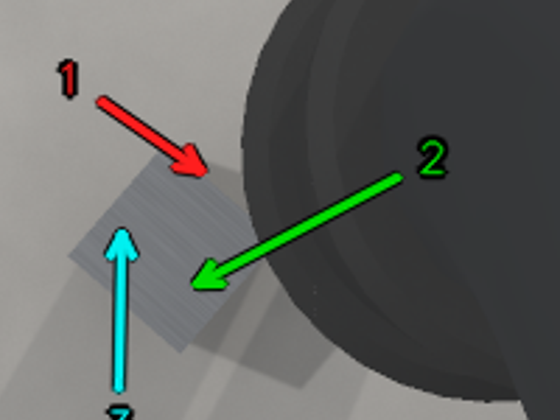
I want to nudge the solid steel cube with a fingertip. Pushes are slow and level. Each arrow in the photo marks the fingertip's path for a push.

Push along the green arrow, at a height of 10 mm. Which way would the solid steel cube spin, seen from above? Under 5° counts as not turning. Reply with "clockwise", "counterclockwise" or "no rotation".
clockwise
